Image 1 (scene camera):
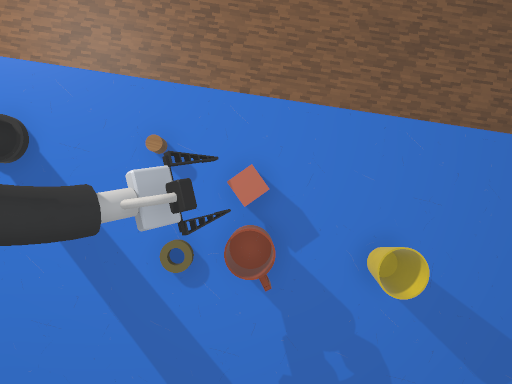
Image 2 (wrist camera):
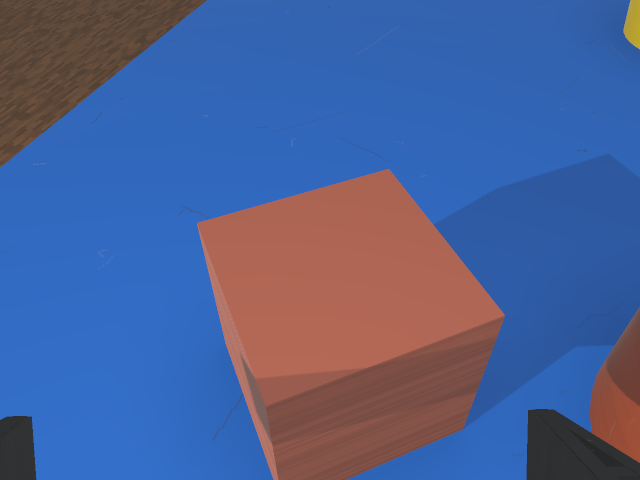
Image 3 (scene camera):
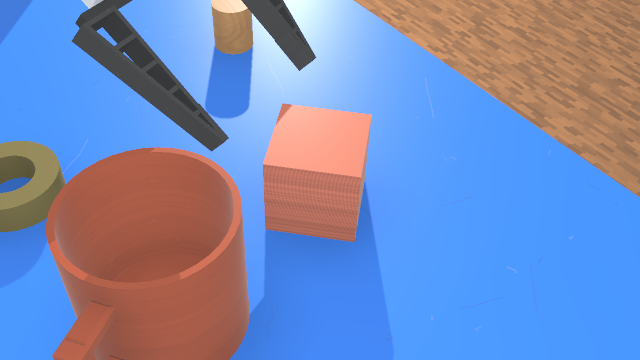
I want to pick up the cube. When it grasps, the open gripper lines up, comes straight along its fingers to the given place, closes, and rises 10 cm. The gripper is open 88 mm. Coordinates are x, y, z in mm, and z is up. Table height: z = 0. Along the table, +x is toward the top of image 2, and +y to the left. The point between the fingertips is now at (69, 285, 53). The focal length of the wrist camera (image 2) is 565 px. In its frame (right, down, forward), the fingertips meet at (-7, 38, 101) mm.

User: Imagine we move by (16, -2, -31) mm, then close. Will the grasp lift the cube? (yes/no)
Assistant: no
